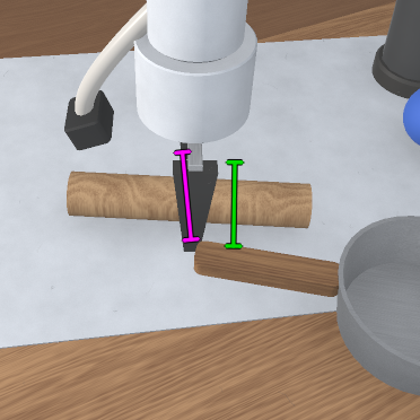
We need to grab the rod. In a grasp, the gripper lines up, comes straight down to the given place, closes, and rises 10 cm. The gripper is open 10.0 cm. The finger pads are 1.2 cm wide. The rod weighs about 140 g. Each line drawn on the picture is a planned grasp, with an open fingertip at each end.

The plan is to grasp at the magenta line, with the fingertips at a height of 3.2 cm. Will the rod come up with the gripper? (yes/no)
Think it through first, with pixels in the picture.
Open fingertips: (182, 152) and (191, 239)
Way in: clear.
The fingers overlap it by 0.6 cm from their tips.
They meet a corner or a slope.
That's too steep for friction to hold.
Answer: no
